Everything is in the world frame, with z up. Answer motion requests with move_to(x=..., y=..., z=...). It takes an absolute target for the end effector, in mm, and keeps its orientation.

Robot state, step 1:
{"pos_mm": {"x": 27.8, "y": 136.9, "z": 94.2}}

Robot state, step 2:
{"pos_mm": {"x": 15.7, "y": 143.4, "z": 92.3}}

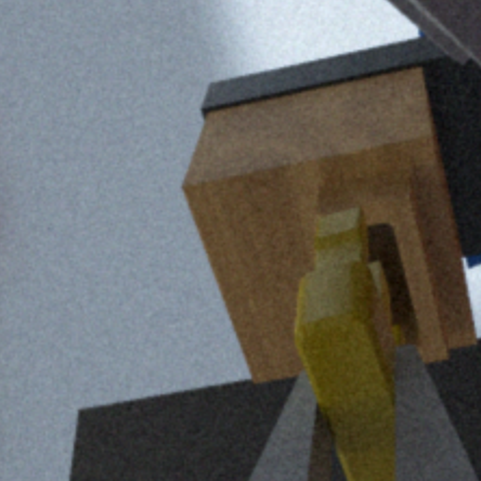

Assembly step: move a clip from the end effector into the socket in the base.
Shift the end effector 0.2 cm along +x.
move_to(x=17.7, y=143.4, z=92.3)
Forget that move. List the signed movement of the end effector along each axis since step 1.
{"x": -12.1, "y": 6.5, "z": -1.9}
